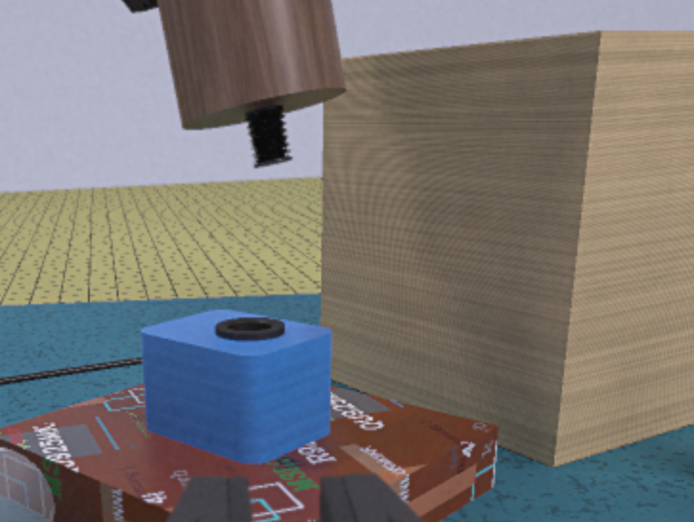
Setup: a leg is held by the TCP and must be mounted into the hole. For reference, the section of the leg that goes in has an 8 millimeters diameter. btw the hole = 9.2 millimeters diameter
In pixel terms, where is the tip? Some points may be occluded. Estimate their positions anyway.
[273, 164]
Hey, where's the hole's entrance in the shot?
[249, 325]
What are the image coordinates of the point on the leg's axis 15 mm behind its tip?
[258, 83]
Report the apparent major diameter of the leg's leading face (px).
40
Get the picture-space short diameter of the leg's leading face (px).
2
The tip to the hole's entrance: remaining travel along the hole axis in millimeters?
32 mm
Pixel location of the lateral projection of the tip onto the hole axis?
[247, 165]
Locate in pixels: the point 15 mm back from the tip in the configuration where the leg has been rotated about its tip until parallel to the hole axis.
[272, 80]
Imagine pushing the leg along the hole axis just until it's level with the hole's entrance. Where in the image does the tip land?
[274, 324]
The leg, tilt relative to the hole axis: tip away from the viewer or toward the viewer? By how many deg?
7 degrees toward
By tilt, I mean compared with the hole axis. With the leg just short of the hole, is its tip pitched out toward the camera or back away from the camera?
Out toward the camera
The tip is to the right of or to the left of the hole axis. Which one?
right
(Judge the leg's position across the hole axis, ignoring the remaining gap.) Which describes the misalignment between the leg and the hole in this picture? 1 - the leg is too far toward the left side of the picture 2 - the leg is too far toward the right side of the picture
2
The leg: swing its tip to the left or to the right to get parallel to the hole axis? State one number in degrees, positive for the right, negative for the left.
-10
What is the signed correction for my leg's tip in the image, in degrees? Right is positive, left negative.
-10°
